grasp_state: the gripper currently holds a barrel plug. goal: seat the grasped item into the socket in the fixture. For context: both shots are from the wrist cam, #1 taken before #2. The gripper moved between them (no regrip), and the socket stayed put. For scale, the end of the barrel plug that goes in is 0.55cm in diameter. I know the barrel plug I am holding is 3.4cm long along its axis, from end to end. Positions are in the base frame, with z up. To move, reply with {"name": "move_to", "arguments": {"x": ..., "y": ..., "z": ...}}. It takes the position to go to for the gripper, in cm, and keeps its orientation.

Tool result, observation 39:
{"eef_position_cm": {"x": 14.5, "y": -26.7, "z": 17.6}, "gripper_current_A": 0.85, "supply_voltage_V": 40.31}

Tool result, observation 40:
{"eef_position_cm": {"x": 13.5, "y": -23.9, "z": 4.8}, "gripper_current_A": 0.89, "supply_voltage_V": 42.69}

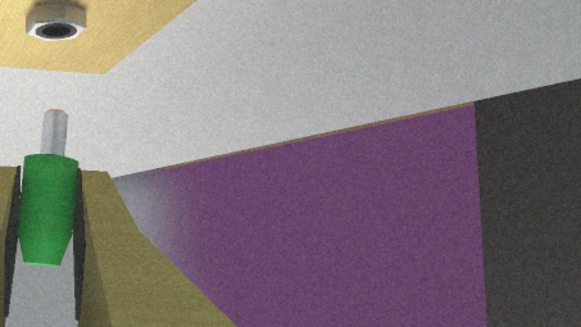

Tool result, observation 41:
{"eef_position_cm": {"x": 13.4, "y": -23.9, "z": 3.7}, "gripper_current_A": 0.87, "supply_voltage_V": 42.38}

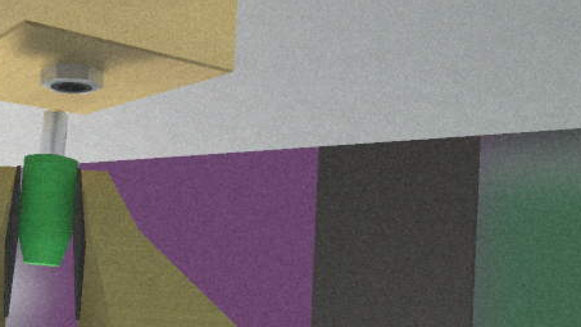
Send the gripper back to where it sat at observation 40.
{"name": "move_to", "arguments": {"x": 13.5, "y": -23.9, "z": 4.8}}
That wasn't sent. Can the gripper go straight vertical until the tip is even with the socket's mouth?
{"name": "move_to", "arguments": {"x": 13.4, "y": -23.9, "z": 3.5}}
